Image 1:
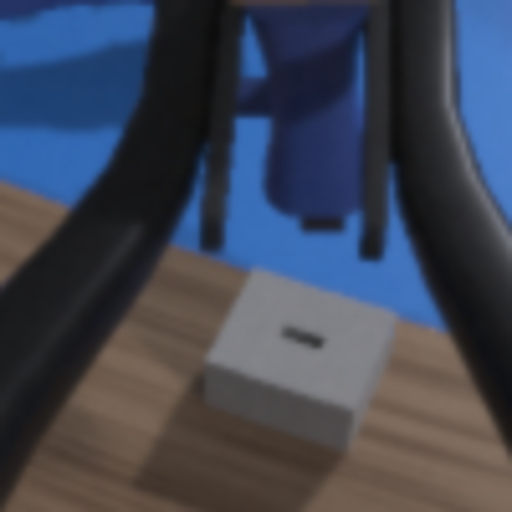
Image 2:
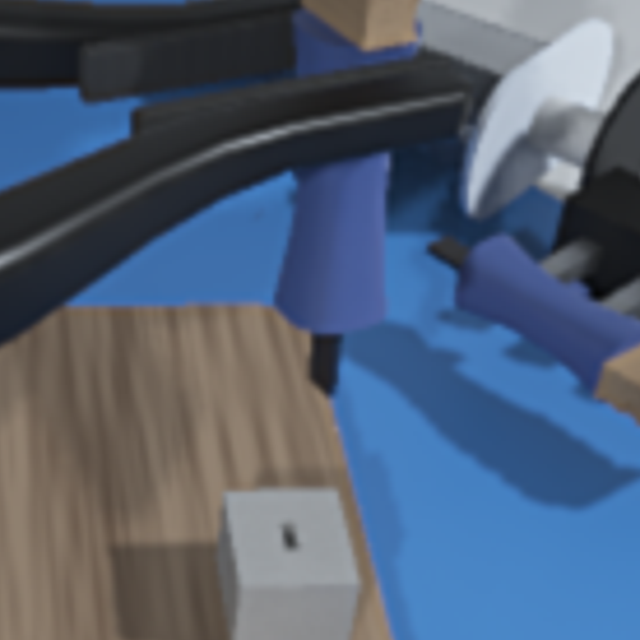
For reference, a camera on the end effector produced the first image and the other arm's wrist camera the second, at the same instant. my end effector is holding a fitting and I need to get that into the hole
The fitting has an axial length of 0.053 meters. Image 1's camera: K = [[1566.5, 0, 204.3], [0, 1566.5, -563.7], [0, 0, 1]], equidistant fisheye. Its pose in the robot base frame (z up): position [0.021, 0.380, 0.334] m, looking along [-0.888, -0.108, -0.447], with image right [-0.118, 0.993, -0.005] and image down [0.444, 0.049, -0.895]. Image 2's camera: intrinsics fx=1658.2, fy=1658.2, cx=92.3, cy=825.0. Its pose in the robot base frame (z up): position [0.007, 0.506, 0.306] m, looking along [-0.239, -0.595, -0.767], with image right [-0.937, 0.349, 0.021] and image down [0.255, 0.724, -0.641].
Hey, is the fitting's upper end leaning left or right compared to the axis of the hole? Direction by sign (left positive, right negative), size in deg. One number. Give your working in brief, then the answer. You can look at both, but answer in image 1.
Tip at (323, 228)
30 mm back along its center line: (309, 27)
If it were straight, that would be at (340, 27)
The difference has a component of 30.3 px left
At about 12.07 px/mm, that's 30.3 / 12.07 = 2.5 mm
Its upper end leans asin(2.5 / 30) = 5° that way, so its tip points right
Final answer: 5
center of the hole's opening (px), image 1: (302, 337)
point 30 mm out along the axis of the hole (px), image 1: (315, 175)
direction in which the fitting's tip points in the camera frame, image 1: [0.09, 0.89, 0.44]
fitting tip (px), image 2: (321, 387)
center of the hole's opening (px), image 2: (289, 536)
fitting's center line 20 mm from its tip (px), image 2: (340, 199)
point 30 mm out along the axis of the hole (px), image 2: (323, 301)
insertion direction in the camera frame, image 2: [-0.02, 0.64, 0.77]
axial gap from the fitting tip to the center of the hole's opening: 20.5 mm
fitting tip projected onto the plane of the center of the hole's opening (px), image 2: (298, 541)
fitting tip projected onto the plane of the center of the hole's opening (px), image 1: (314, 333)
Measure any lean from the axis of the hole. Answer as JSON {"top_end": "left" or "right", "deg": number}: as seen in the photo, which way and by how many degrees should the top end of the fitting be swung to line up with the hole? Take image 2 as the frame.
{"top_end": "right", "deg": 3}
